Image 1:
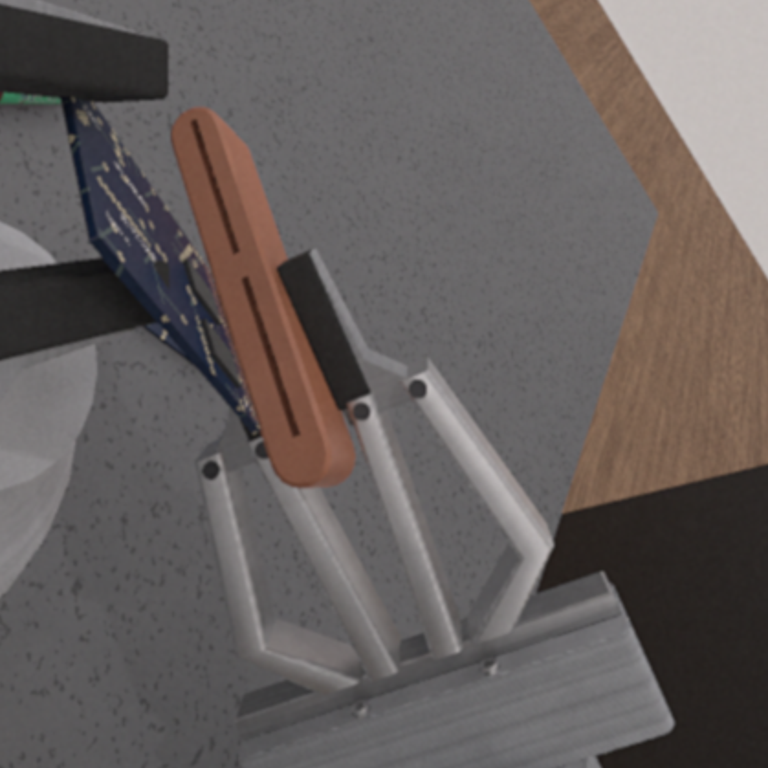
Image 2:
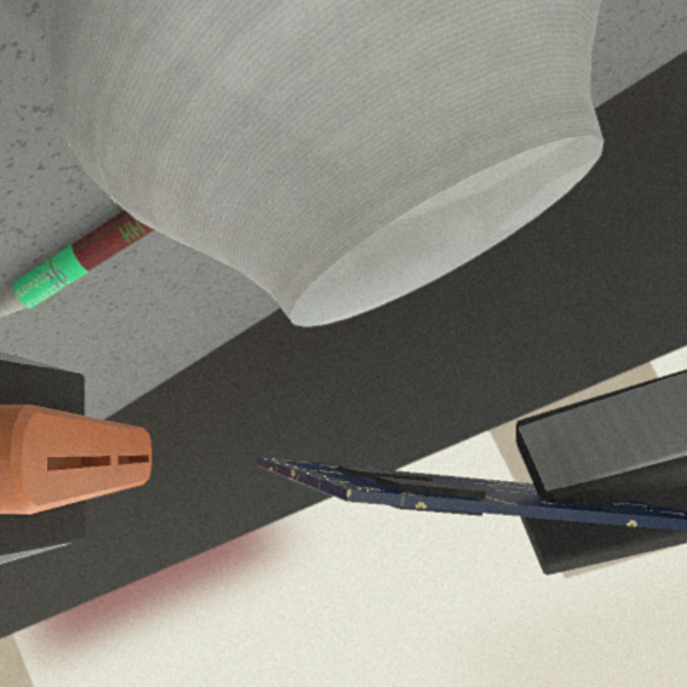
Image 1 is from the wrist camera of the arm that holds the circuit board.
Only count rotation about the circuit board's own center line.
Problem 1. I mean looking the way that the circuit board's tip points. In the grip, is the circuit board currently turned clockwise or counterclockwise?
counterclockwise

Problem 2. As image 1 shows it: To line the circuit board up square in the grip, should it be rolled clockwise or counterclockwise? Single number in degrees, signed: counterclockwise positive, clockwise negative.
-31.6

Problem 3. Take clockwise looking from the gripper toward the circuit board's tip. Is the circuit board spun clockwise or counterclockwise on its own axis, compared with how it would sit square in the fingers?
counterclockwise
